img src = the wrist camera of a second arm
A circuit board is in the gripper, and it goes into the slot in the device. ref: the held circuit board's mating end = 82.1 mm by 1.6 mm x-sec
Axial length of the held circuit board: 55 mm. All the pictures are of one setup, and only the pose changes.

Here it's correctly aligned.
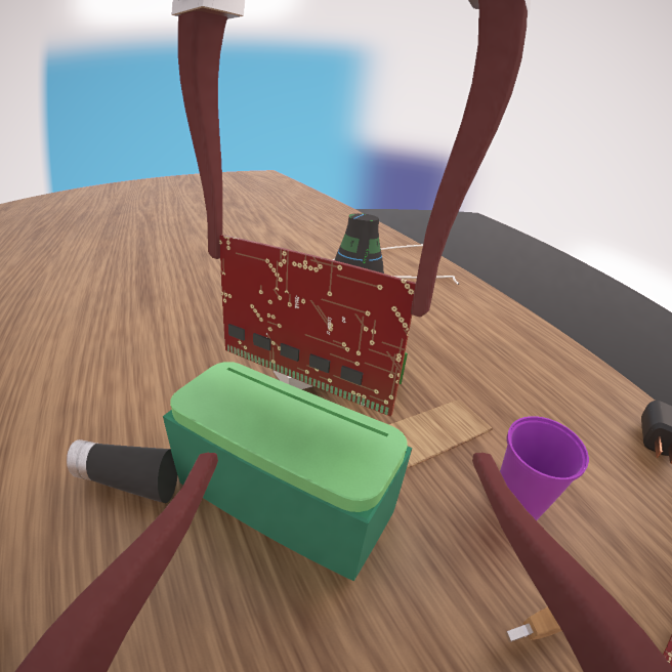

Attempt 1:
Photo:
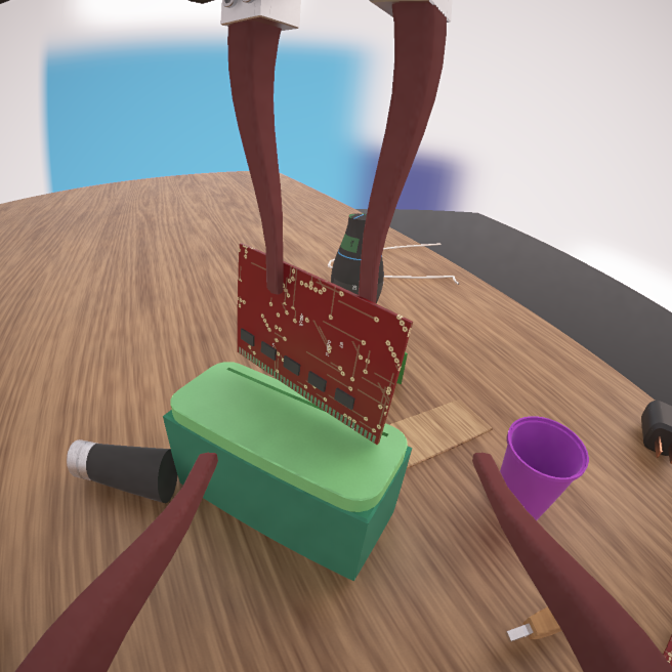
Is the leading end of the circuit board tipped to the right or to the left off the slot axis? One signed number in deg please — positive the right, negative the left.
-3.0
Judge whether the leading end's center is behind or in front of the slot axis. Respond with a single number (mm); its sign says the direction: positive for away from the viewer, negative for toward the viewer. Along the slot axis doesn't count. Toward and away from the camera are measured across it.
0
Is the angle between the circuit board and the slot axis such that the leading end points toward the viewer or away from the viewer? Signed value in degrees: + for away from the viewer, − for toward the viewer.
2.0
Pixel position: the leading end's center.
[300, 393]
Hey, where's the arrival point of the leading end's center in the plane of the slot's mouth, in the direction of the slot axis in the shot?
[300, 399]

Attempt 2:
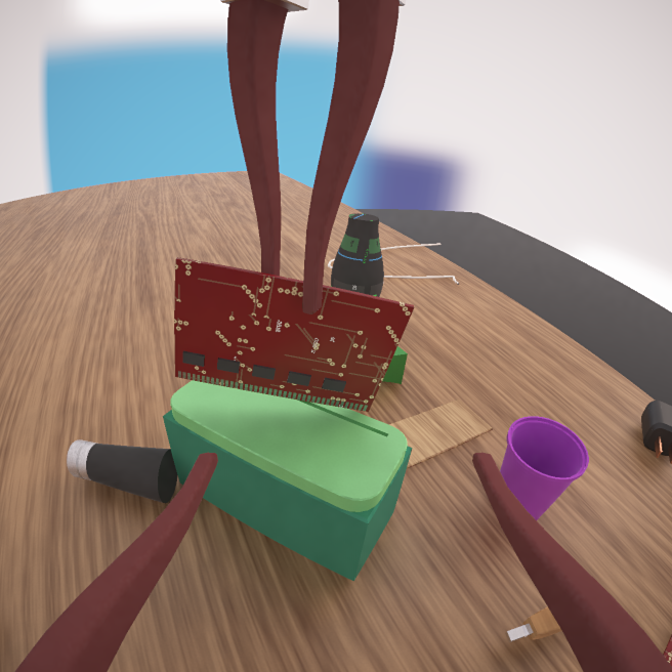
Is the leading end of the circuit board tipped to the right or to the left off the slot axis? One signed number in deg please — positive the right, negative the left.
-8.8
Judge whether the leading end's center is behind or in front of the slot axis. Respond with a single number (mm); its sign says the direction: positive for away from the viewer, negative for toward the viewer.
-5
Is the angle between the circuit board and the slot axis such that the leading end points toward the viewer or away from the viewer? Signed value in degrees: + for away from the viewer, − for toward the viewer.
8.3
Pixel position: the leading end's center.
[272, 394]
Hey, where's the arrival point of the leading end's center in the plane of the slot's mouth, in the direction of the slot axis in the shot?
[272, 407]

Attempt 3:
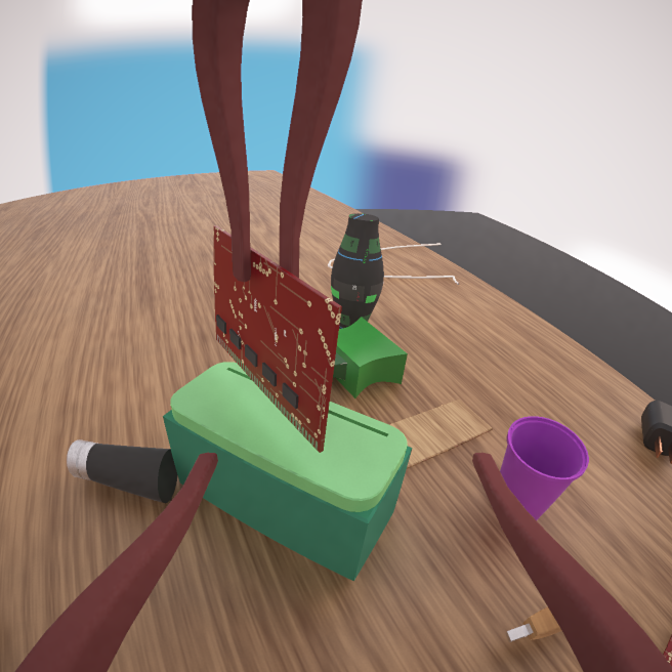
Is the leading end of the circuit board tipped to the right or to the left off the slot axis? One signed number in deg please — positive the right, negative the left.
-1.6
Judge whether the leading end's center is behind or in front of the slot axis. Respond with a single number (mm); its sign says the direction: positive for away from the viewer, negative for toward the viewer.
-8
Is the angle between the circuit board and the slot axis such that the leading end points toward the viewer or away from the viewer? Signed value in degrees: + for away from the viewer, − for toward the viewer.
0.9
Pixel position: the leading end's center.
[260, 387]
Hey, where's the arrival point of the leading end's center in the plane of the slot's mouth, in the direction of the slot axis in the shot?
[261, 410]

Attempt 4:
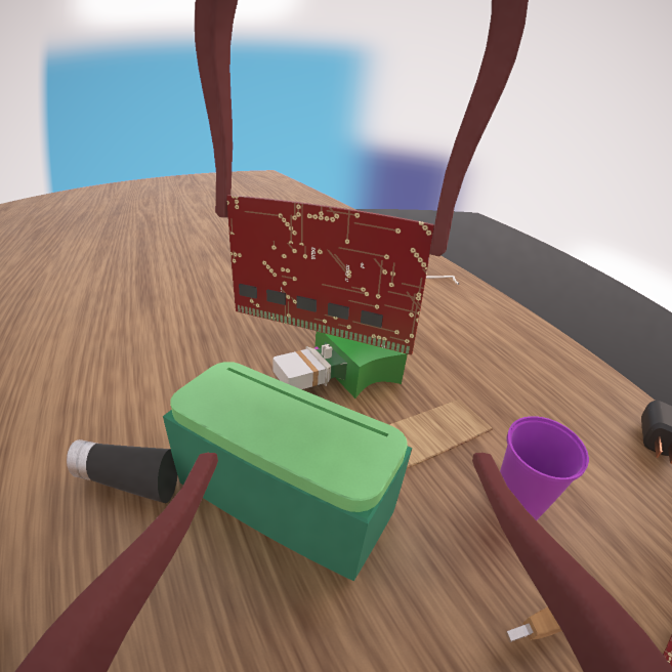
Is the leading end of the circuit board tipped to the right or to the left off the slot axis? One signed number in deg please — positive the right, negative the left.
2.1
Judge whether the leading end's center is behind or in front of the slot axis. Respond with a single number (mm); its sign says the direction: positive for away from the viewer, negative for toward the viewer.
14
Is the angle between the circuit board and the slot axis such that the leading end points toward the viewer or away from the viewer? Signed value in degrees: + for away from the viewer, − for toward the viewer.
4.1
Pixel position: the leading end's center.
[318, 330]
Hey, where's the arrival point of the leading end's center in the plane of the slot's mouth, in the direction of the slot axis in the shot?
[315, 380]

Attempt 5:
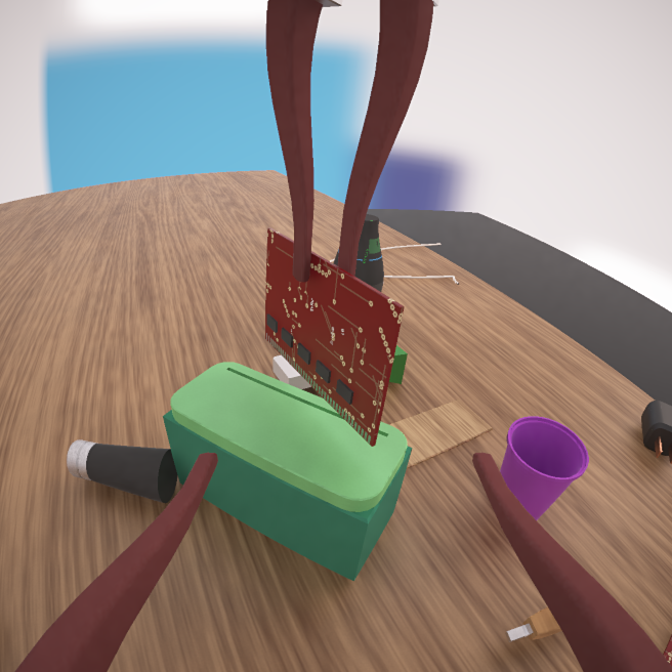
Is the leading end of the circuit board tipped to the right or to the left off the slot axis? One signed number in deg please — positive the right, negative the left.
-0.9
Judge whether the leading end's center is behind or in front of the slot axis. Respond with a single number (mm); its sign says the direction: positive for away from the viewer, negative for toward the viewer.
-2
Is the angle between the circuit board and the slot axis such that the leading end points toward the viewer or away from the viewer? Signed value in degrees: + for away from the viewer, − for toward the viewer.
0.3
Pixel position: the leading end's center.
[311, 384]
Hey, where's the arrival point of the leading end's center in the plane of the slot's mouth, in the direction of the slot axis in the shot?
[310, 403]

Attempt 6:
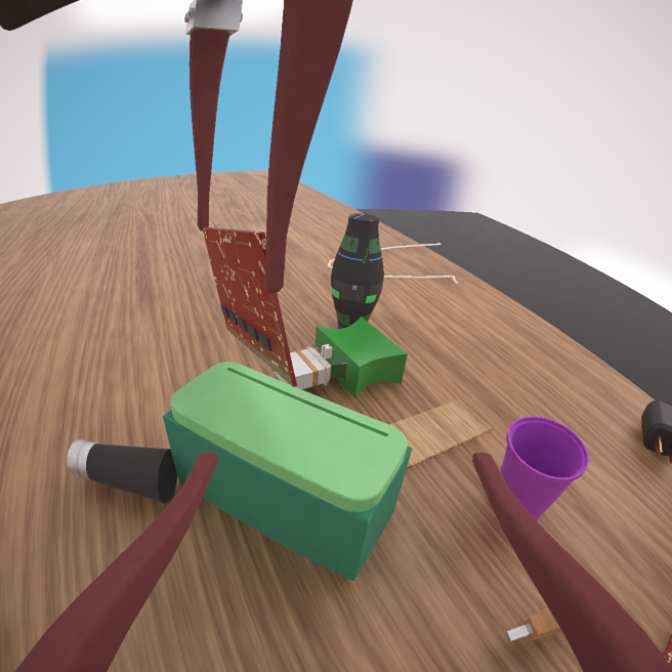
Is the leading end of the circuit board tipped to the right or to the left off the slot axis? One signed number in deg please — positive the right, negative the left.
12.4
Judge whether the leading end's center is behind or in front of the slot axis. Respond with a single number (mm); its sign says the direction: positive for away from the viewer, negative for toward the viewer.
14
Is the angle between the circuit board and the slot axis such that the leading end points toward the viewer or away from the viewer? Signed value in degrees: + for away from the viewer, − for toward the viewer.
-8.6
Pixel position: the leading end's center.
[255, 352]
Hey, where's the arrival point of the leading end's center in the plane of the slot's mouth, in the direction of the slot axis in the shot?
[256, 380]

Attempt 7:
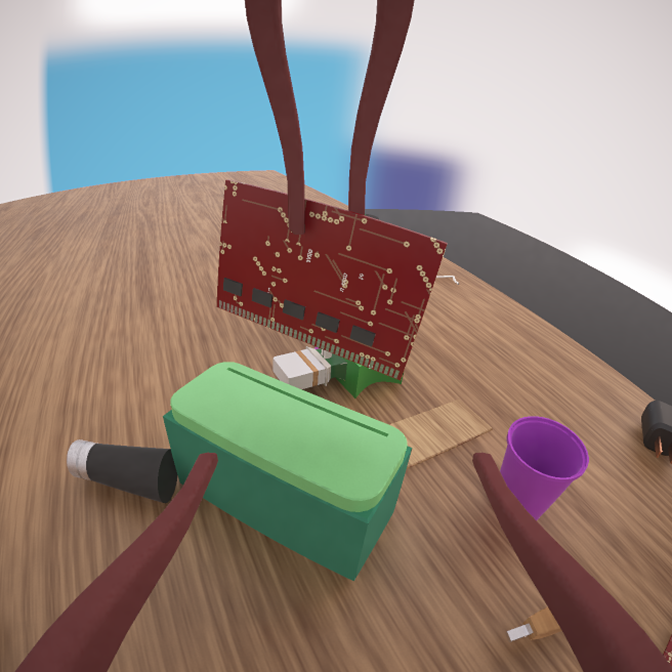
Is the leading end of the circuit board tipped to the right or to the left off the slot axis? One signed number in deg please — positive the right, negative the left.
-6.0
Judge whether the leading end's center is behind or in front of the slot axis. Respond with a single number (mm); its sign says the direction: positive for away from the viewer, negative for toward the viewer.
0
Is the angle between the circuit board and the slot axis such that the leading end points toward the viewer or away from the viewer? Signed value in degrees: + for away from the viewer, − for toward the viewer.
3.3
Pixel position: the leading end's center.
[302, 340]
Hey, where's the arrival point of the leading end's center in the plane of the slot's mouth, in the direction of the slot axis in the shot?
[300, 399]
